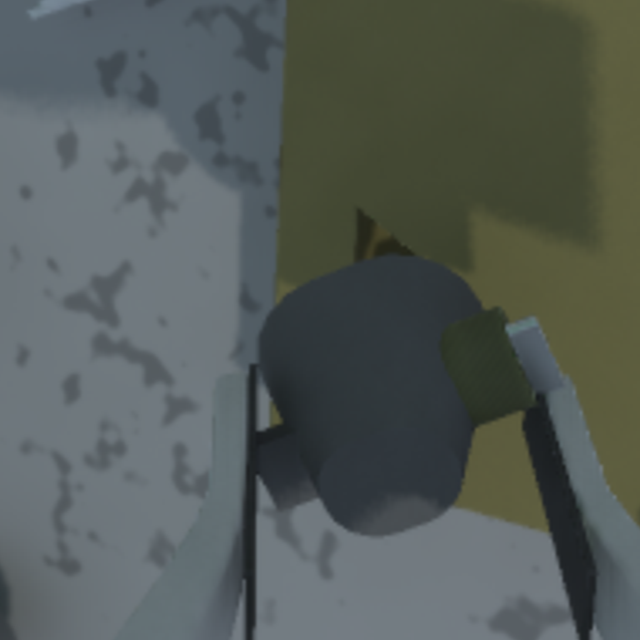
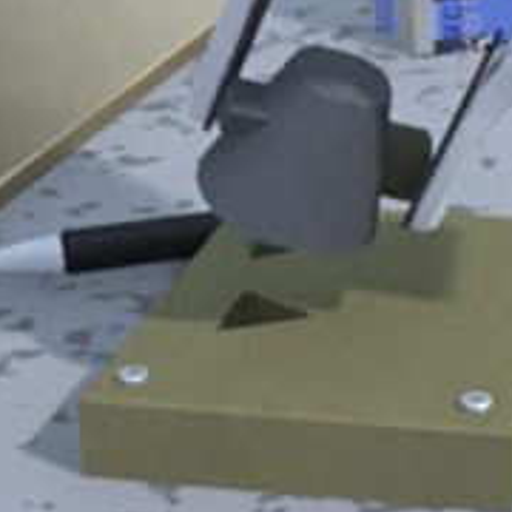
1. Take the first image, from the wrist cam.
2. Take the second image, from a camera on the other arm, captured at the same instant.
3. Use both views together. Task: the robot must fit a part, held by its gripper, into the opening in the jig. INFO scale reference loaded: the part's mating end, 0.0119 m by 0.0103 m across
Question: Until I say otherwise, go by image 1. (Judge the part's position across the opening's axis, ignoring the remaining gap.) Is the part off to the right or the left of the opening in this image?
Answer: The right
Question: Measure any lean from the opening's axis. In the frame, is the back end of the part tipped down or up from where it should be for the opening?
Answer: down
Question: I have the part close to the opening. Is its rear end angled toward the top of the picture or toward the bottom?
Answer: Bottom
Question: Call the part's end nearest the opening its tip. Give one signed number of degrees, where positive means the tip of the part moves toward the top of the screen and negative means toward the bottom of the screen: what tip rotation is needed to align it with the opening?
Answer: -10
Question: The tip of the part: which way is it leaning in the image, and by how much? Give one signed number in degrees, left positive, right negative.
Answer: 25°
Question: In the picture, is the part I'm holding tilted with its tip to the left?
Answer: Yes
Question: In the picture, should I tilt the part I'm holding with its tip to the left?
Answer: No
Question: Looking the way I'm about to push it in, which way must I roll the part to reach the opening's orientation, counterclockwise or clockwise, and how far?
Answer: Clockwise, 24°.
